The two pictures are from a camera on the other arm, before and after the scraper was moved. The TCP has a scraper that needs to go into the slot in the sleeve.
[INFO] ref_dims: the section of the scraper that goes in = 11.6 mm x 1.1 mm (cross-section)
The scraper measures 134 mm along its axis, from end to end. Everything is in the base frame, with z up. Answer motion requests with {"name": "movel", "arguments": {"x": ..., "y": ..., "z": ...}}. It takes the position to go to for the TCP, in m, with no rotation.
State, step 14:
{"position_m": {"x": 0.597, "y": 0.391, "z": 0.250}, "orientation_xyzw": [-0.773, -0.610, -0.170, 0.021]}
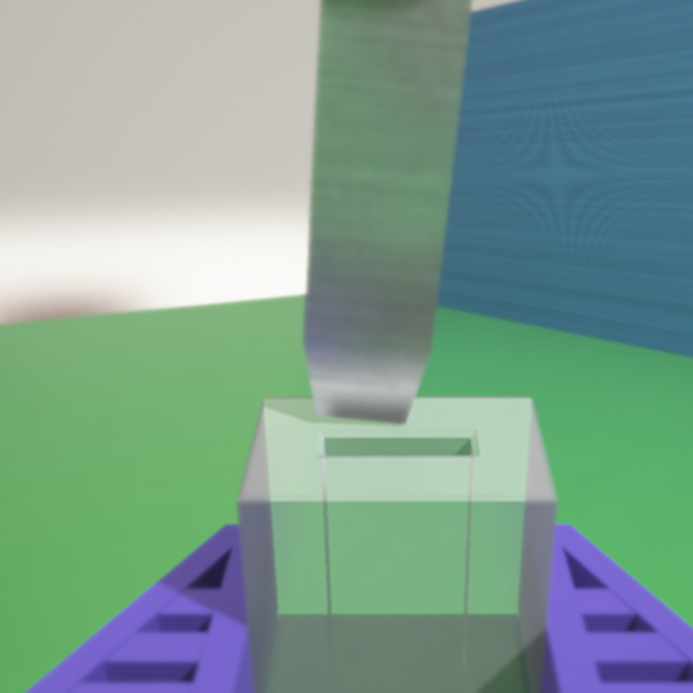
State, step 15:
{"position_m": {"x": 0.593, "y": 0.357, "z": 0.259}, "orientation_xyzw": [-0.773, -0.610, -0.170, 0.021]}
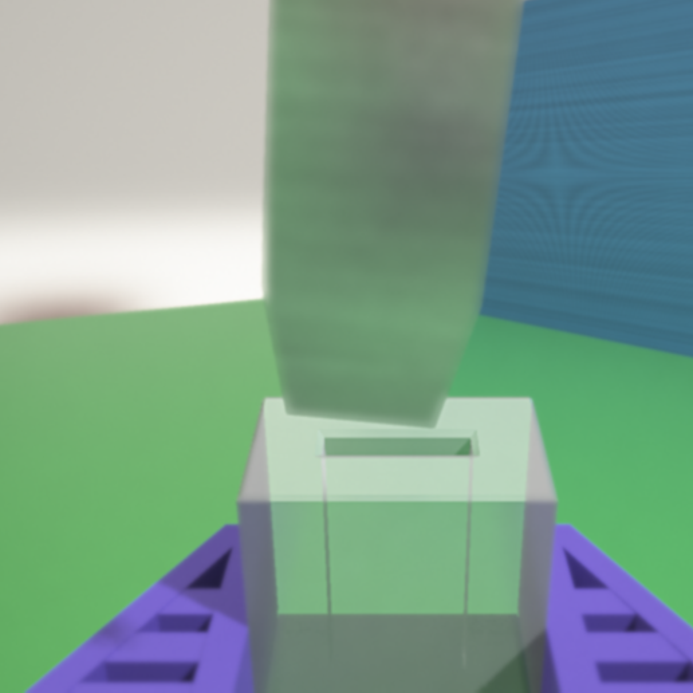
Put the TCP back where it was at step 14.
{"name": "movel", "arguments": {"x": 0.597, "y": 0.391, "z": 0.250}}
